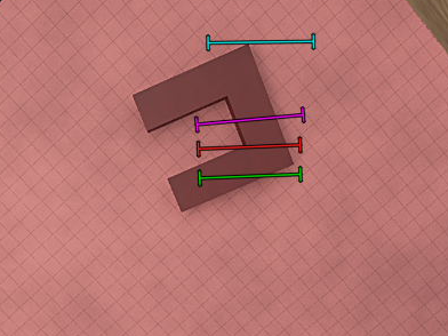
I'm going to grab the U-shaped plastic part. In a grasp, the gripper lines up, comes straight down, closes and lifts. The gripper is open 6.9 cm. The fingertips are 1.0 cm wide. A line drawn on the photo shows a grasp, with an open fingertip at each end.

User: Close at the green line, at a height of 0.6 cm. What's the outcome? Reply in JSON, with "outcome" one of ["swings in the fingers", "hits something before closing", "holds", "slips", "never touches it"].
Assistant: {"outcome": "hits something before closing"}
